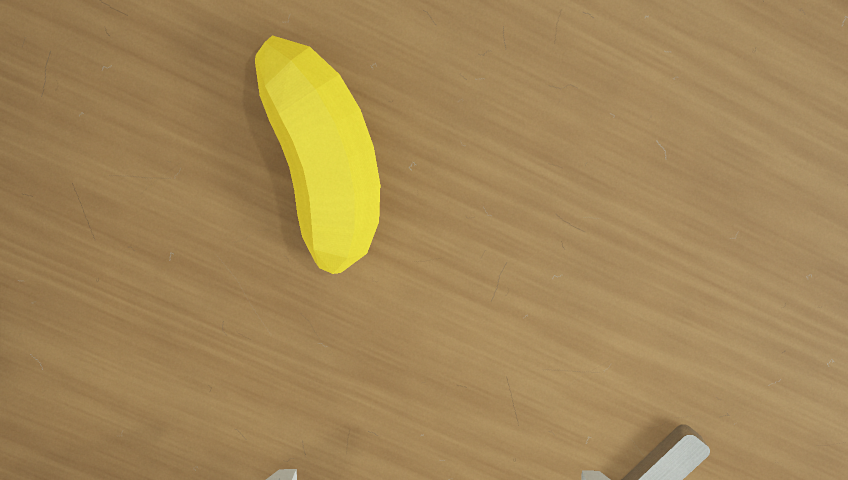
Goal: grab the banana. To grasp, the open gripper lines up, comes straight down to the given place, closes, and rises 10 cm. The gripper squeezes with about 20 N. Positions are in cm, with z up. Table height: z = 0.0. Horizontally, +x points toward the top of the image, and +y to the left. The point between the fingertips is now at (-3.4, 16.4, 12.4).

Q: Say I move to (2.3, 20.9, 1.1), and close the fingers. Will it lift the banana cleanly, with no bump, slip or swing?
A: Yes.

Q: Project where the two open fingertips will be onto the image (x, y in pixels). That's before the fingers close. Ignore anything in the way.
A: (227, 176) and (416, 175)

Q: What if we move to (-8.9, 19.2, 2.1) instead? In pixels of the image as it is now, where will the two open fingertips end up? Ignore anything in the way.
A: (284, 446) and (459, 446)

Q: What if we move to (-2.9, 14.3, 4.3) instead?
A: (395, 336) and (597, 336)

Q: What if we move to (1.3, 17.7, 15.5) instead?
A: (191, 365) and (560, 366)

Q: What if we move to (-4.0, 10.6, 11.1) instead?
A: (518, 470) and (785, 471)

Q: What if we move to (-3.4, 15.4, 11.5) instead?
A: (340, 457) and (612, 458)

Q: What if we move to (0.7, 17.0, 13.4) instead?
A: (256, 347) and (577, 348)

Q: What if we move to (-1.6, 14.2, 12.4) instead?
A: (383, 416) and (676, 417)
